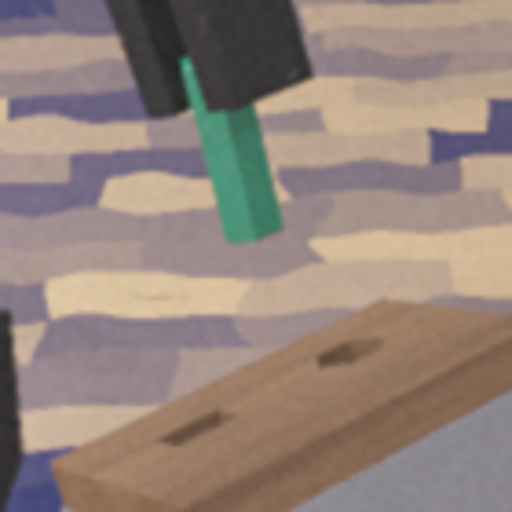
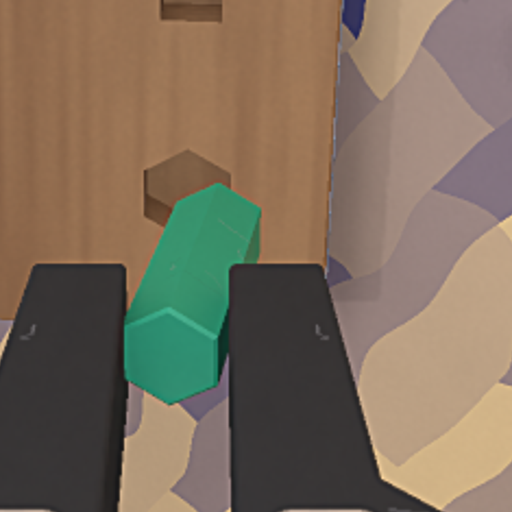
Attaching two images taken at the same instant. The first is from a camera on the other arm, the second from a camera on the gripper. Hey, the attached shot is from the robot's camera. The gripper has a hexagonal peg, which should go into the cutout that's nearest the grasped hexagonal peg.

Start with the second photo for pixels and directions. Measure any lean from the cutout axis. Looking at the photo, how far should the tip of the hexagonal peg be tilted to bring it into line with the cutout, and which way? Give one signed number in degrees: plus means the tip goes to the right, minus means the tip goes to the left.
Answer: -8°

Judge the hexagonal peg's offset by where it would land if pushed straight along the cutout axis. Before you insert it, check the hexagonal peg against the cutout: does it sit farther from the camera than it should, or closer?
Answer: Closer

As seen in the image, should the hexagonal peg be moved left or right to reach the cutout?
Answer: Left

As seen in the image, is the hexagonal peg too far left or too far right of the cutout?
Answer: Too far right
